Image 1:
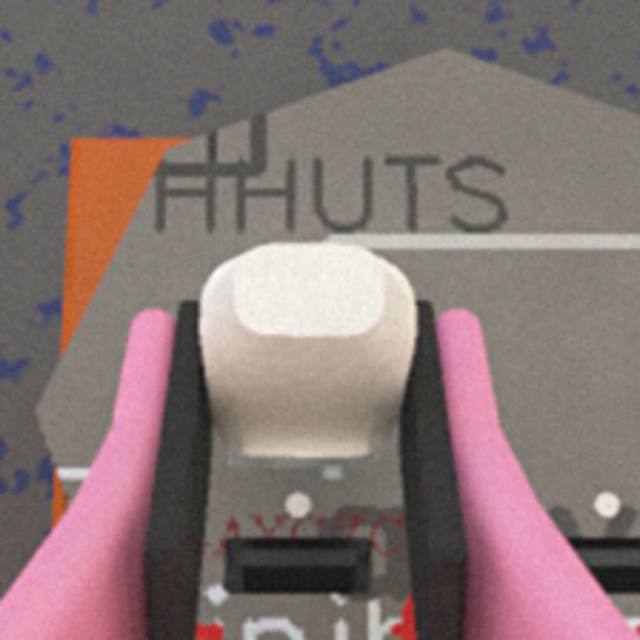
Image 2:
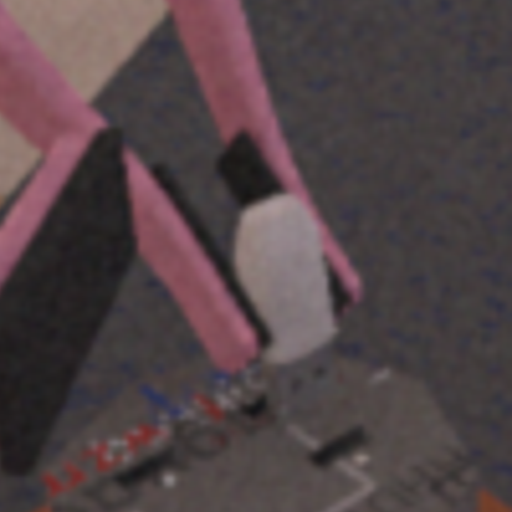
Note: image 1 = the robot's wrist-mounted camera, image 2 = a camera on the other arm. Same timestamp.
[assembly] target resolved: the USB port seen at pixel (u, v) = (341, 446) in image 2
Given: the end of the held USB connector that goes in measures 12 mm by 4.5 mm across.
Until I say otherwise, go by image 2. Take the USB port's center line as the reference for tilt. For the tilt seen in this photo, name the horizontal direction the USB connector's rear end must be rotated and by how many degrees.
Right, 4°

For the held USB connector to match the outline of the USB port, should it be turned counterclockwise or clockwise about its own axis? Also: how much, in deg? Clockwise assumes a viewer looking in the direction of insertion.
0°

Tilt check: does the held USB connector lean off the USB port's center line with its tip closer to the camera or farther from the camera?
closer

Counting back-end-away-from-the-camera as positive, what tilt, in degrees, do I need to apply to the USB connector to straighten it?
-4 degrees

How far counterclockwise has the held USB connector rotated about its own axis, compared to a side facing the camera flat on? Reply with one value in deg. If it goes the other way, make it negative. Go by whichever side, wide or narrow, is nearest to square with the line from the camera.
33

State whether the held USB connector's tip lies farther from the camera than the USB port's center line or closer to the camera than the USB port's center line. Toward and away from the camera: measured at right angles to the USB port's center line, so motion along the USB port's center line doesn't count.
farther

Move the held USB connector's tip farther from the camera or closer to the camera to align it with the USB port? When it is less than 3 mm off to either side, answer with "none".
closer
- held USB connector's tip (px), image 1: (303, 441)
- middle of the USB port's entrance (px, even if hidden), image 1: (298, 361)
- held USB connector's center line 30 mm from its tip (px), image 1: (307, 328)
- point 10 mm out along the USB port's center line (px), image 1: (298, 313)
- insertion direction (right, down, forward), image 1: [0.00, 0.36, 0.93]
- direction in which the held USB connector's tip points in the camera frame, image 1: [-0.01, 0.26, 0.97]
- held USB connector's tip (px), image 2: (303, 402)
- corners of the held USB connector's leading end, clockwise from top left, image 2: (268, 413), (322, 382), (338, 391), (284, 422)
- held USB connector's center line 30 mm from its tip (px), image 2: (278, 250)
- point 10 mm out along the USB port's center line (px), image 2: (338, 399)
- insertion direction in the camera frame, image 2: [-0.02, 0.85, 0.52]
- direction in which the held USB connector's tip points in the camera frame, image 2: [0.07, 0.88, 0.46]
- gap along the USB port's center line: 4.7 mm
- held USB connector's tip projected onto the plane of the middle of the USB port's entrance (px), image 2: (305, 423)
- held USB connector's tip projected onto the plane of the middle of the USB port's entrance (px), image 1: (303, 460)

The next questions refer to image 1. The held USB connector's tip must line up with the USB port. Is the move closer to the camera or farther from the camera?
farther

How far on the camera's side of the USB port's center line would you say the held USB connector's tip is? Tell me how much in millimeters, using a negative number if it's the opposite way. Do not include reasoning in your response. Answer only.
9.2
